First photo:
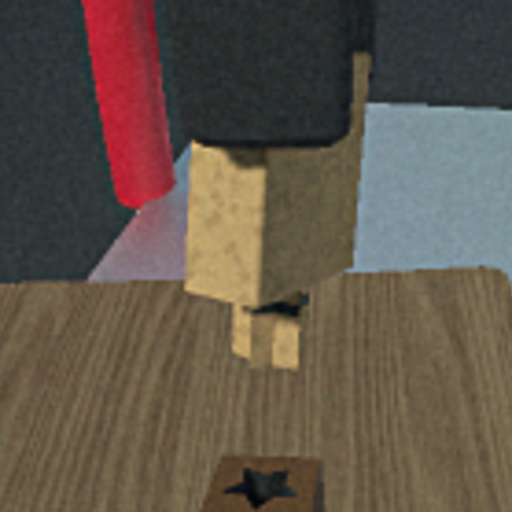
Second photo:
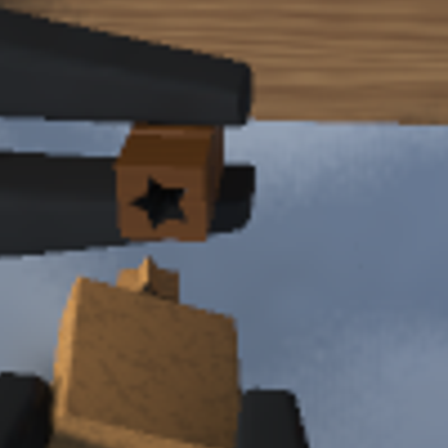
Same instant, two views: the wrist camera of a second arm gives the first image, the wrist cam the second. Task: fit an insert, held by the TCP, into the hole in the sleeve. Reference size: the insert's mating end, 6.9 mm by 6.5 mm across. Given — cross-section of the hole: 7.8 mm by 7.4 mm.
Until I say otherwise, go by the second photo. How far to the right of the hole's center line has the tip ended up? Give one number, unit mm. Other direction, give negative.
1.2
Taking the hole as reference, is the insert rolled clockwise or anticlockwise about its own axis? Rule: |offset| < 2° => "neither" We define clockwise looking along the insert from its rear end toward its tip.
Clockwise
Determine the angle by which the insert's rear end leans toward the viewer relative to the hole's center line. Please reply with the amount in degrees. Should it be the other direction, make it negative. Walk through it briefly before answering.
If it were straight, the insert would be seen about 34° from end-on
It's seen about 38° from end-on
Its rear end leans 38 - 34 = 4° away from the viewer, so its tip points toward the viewer
Final answer: -4
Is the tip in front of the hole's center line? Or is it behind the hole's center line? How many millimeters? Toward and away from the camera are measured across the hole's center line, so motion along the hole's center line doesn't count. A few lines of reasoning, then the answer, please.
The second photo: tip at [149, 278], hole at [161, 203]
The first photo: tip at [270, 358], hole at [262, 486]
Let g be the gap along the axis, d the offset away from the second photo's camera, and s the offset to the right in the second photo
s ≈ 1.2 mm
In the second photo it looks 8.5 mm out along the axis: 0.51 g + 0.86 d - 0.01 s = 8.5
In the first photo it looks 11.6 mm out along the axis: 0.82 g - 0.3 d + 0.5 s = 11.6
Solving: g = 14.0 mm, d = 1.6 mm
Final answer: 1.6 mm behind
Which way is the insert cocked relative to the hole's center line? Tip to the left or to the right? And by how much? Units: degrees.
9° left
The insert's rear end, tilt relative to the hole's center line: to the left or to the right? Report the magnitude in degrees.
9° right
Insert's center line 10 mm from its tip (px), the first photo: [276, 252]
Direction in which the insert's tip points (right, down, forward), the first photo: [-0.09, 0.99, 0.11]
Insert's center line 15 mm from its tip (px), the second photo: [146, 368]
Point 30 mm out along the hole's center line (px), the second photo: [116, 348]
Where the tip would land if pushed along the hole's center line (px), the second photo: [167, 217]
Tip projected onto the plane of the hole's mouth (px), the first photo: [282, 483]
